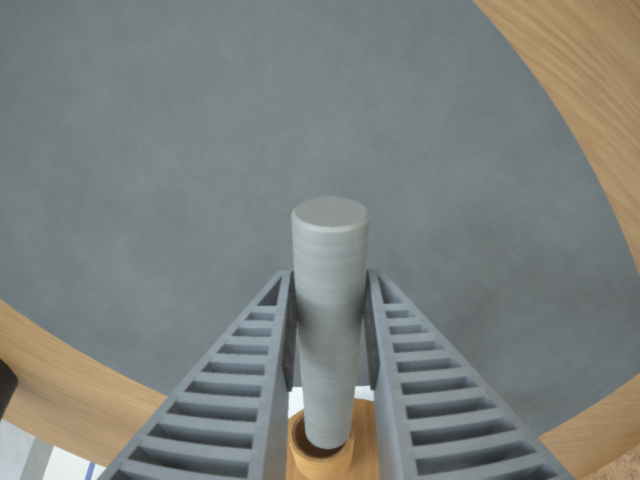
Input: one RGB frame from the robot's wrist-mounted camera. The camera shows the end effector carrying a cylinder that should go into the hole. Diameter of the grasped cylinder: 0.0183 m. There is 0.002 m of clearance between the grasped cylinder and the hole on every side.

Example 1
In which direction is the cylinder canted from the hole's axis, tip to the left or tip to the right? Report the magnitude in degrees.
2° left

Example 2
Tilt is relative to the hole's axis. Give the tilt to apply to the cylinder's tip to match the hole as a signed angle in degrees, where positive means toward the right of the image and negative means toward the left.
+2°

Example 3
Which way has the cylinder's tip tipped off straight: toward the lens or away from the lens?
Toward the lens, by 6°.

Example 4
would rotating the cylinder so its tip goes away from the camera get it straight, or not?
yes

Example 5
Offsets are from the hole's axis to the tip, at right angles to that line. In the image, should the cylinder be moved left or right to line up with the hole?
Left

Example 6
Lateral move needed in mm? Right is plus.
-2.8 mm

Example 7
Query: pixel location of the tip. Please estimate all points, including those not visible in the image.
x=327, y=430

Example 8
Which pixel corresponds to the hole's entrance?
x=321, y=432

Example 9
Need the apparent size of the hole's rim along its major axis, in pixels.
53

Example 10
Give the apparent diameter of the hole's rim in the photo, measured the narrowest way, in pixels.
47

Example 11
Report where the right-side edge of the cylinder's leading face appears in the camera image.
x=348, y=429

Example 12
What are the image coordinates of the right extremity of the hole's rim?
x=348, y=430

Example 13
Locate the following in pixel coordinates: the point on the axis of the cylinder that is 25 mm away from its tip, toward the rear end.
x=328, y=397

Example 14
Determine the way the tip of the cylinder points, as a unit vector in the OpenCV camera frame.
[0.00, 0.88, 0.48]

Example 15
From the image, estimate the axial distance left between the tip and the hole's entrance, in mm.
3.2

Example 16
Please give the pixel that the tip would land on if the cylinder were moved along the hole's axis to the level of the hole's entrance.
x=328, y=433
